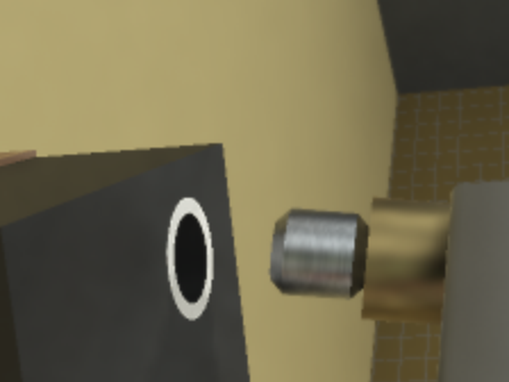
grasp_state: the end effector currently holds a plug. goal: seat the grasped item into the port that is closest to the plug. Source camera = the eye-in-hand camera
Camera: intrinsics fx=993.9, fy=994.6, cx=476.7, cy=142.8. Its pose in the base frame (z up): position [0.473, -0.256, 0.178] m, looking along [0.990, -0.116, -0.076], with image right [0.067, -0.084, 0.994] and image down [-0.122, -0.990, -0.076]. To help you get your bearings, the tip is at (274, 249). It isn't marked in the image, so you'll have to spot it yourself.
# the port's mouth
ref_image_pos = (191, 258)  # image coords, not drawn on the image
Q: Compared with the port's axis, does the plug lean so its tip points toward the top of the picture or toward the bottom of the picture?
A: up
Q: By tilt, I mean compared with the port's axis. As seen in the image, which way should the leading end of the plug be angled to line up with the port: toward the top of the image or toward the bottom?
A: bottom
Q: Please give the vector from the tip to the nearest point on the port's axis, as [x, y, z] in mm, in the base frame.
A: [0.7, -0.5, 0.0]
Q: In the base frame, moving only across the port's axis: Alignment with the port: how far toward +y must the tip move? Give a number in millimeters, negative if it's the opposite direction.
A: -1
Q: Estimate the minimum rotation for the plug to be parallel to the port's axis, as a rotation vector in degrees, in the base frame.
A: [-11, -9, 0]
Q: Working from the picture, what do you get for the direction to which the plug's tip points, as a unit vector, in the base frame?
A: [-0.15, 0.19, -0.97]
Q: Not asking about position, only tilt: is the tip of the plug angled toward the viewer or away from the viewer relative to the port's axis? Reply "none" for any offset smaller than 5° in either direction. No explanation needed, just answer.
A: toward
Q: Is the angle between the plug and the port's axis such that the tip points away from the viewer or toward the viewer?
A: toward
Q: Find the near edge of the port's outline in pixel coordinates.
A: (173, 259)
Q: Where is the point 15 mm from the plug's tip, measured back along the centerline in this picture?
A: (373, 258)
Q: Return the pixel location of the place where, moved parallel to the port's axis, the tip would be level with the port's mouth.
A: (189, 255)
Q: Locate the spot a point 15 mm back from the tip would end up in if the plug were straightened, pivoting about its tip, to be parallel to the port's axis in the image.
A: (372, 243)
